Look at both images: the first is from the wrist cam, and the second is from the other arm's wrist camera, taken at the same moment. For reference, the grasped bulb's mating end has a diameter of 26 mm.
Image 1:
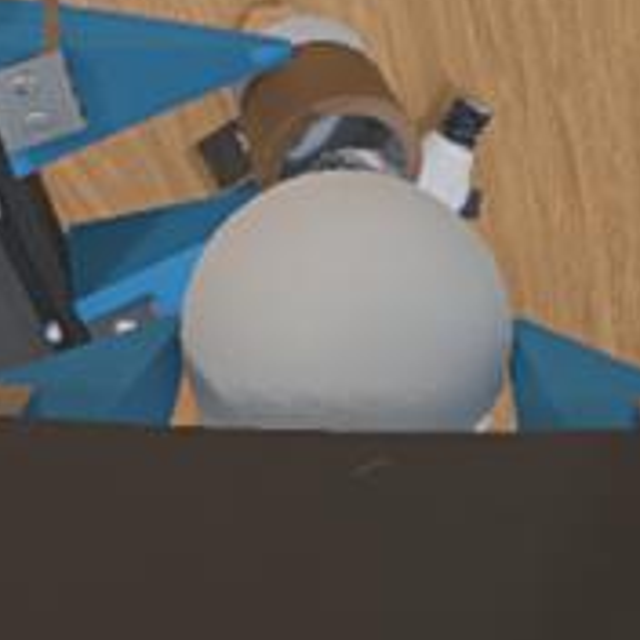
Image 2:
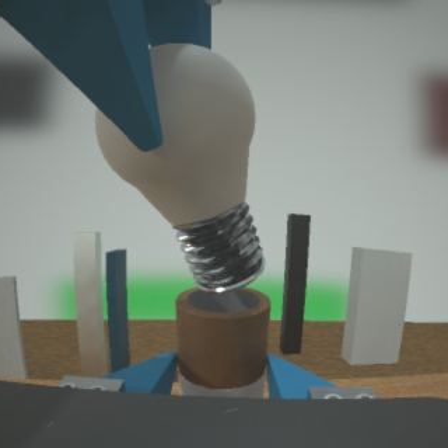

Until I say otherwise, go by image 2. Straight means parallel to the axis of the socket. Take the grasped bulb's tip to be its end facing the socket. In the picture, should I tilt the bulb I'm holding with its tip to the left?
Yes

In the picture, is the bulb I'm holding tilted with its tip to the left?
No

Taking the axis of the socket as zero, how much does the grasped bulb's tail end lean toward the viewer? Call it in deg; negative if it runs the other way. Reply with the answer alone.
13.3

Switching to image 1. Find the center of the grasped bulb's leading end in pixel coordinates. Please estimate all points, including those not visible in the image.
(356, 207)

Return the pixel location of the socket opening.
(344, 171)

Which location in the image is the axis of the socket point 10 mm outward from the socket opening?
(356, 198)

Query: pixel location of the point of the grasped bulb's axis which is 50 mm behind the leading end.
(347, 319)

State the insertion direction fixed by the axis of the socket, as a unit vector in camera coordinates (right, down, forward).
[-0.28, -0.56, 0.77]

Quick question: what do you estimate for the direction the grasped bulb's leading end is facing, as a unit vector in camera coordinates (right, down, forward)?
[0.00, -0.33, 0.94]

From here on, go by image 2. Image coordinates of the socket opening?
(223, 298)

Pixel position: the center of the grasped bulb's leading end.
(231, 273)

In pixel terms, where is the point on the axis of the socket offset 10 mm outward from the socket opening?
(223, 271)

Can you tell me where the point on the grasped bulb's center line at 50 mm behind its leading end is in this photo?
(180, 134)

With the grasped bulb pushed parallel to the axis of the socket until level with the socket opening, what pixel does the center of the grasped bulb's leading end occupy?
(230, 299)

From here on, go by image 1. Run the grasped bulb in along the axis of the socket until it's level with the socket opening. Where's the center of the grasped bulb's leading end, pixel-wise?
(344, 182)

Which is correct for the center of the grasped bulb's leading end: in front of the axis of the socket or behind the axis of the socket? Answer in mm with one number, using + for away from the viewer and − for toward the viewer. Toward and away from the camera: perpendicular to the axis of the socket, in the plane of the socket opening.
2

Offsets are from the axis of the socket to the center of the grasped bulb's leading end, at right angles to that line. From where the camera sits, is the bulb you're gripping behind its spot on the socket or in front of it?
Behind
